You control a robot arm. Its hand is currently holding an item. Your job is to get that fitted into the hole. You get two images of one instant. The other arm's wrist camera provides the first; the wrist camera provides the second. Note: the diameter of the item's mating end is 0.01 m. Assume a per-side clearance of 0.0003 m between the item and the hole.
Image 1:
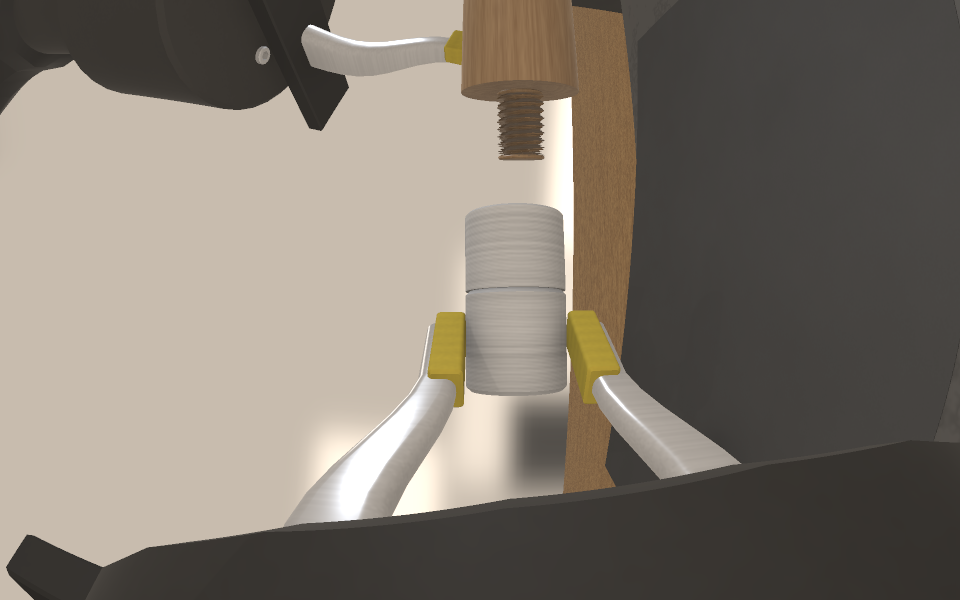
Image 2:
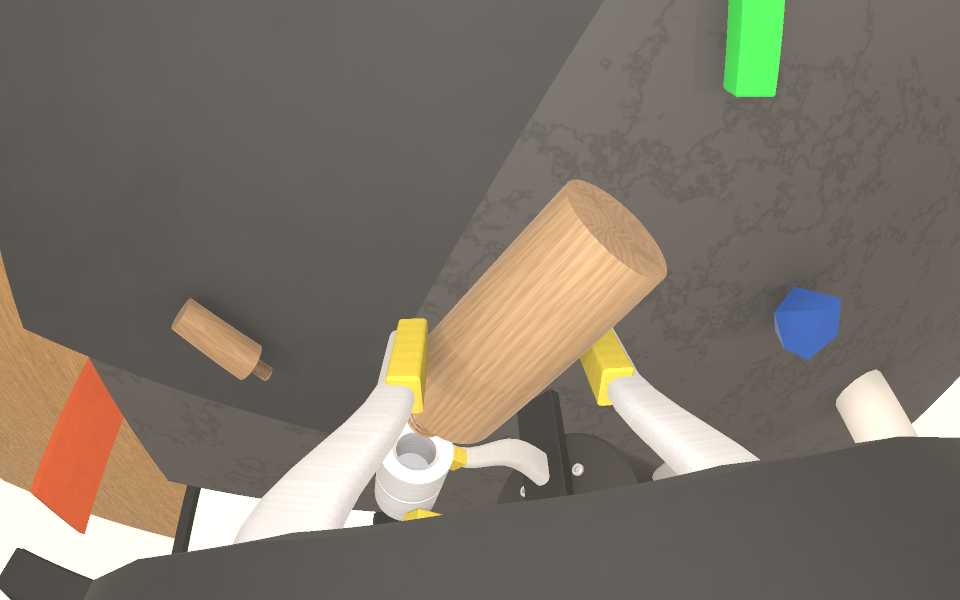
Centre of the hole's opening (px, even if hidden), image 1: x=514, y=215
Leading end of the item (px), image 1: x=521, y=159
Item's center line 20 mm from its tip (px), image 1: x=519, y=66
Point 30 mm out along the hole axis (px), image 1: x=510, y=86
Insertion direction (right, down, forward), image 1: [0.01, 1.00, -0.09]
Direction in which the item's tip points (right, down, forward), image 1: [0.02, 0.97, 0.23]
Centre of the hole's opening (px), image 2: x=416, y=448
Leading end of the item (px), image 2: x=424, y=419
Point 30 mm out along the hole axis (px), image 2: x=432, y=385
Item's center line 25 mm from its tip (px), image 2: x=478, y=367
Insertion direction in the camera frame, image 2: [-0.23, 0.70, 0.67]
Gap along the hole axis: 12 mm
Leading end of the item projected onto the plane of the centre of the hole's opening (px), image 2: x=418, y=442
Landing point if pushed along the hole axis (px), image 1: x=523, y=215
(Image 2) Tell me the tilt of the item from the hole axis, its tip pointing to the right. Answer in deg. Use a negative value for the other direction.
-19
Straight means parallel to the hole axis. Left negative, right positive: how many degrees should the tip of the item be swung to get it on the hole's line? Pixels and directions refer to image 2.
19°
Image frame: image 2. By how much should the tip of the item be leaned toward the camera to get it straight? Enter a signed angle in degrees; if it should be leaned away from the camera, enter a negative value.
-3°
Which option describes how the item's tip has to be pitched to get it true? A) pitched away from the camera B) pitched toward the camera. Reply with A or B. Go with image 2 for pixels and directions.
A
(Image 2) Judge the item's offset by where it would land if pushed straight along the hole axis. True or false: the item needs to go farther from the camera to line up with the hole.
False
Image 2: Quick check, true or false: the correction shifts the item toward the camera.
True
